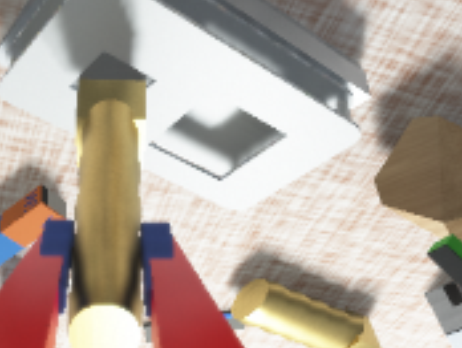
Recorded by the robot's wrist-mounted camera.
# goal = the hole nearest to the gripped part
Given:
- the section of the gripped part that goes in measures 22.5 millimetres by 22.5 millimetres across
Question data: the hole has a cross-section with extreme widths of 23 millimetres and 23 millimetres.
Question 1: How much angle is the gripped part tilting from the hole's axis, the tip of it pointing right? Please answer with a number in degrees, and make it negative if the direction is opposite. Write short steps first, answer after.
Tip at (111, 103)
50 mm back along its center line: (108, 212)
If it were straight, that would be at (100, 224)
The difference has a component of 6.5 px right
At about 3.3 px/mm, that's 6.5 / 3.3 = 2.0 mm
Its tail end leans asin(2.0 / 50) = 2° that way, so its tip points left
Answer: -2
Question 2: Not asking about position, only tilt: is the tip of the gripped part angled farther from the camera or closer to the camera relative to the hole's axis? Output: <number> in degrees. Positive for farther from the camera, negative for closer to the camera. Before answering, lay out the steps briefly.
Tip at (111, 103)
50 mm back along its center line: (108, 212)
If it were straight, that would be at (100, 224)
The difference has a component of 11.0 px closer to the camera
At about 1.79 px/mm, that's 11.0 / 1.79 = 6.1 mm
Its tail end leans asin(6.1 / 50) = 7° that way, so its tip points farther from the camera
Answer: 7
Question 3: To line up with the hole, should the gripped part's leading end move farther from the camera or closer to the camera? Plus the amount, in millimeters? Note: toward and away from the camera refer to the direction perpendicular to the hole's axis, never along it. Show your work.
Tip at (111, 103), hole at (112, 83)
Gap along the axis ≈ 11.7 mm
Pushed straight in, it lands at (113, 79)
Its miss has a component of 4.1 px closer to the camera
Scale that way ≈ 1.95 px/mm
Offset = 4.1 / 1.95 = 2.1 mm
Answer: farther, 2.1 mm
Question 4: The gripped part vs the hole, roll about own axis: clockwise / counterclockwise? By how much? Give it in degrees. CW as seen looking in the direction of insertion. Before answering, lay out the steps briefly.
Across its tip, its midline runs from (81, 103) to (142, 104)
Matched to the hole, that would run from (86, 89) to (136, 117)
So it's rolled about 34° counterclockwise
Answer: counterclockwise, 34°
